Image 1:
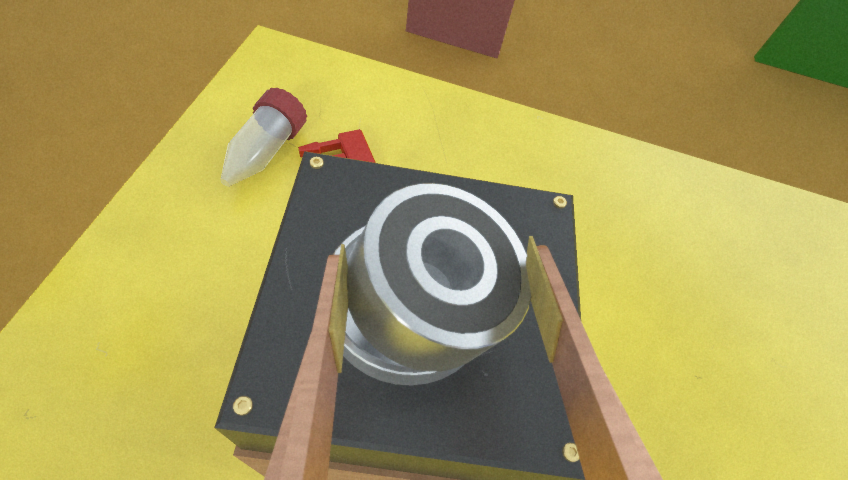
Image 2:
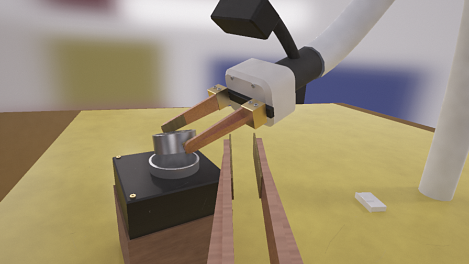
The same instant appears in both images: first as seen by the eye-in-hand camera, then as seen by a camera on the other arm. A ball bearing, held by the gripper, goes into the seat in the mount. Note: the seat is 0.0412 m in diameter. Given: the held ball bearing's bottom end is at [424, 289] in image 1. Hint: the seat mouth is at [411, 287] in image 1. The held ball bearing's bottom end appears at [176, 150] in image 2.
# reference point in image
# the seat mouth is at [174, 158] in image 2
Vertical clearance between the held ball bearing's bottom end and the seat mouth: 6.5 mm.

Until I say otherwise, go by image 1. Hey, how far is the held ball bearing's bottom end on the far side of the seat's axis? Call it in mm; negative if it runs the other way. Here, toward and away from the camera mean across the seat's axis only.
-3.1

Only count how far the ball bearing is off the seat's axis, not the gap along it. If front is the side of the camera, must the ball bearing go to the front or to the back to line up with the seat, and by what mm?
To the back, 3.1 mm.

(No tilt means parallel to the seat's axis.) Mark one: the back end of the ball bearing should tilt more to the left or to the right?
left

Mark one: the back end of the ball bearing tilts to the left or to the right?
right

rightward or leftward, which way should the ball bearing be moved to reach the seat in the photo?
leftward

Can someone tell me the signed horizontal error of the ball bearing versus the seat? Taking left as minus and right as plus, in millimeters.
+3.4 mm
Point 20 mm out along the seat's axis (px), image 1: [419, 249]
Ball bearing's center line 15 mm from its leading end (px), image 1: [449, 262]
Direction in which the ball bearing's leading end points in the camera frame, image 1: [-0.37, 0.49, 0.79]
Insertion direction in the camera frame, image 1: [-0.12, 0.52, 0.85]
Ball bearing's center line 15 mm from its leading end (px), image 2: [174, 134]
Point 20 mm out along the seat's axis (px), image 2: [173, 138]
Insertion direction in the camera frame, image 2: [-0.05, 0.95, 0.31]
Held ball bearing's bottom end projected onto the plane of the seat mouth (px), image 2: [176, 156]
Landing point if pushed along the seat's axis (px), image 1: [421, 300]

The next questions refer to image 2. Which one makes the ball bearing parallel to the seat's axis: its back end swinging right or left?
Right
